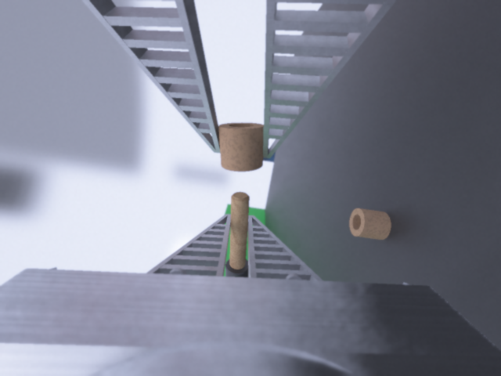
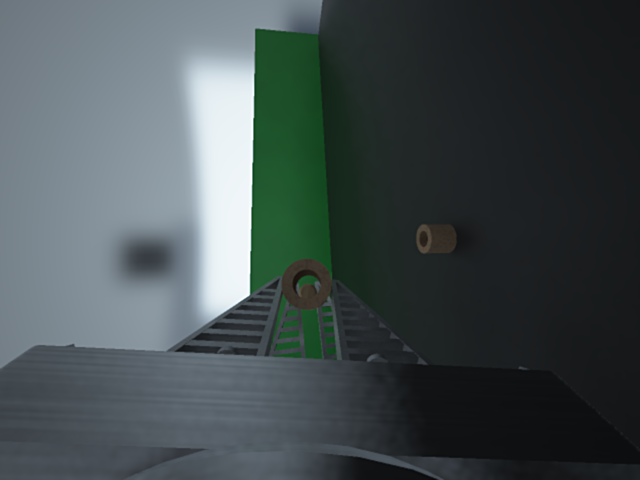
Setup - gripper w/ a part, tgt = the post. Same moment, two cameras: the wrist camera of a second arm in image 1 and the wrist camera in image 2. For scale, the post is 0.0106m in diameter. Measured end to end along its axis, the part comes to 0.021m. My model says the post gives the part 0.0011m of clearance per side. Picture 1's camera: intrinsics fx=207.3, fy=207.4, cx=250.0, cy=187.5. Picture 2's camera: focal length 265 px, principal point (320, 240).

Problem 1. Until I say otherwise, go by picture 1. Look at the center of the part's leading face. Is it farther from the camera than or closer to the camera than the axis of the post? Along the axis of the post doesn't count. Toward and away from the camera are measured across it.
farther
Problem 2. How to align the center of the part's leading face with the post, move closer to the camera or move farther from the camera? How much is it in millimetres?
closer, 1 mm
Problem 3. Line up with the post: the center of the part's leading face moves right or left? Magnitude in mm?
0 mm
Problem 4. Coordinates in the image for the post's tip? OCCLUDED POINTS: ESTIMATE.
(240, 194)
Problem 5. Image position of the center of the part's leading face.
(242, 164)
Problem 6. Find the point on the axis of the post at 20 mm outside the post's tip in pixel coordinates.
(241, 161)
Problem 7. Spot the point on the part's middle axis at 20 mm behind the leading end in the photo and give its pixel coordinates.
(241, 126)
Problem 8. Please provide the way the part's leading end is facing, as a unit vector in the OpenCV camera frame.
[0.00, 0.91, 0.41]
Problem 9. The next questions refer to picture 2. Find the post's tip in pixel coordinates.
(308, 292)
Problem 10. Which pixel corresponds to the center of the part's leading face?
(308, 287)
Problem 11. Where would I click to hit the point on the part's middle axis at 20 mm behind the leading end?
(306, 283)
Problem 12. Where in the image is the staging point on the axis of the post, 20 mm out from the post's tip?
(308, 290)
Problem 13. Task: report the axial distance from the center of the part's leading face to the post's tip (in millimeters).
18 mm
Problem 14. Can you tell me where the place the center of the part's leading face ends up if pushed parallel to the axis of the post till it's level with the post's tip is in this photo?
(308, 290)
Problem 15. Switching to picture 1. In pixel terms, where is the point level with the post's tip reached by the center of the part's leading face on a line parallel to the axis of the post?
(240, 193)
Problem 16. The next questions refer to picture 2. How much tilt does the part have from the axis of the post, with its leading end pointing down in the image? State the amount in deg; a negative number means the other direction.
+1
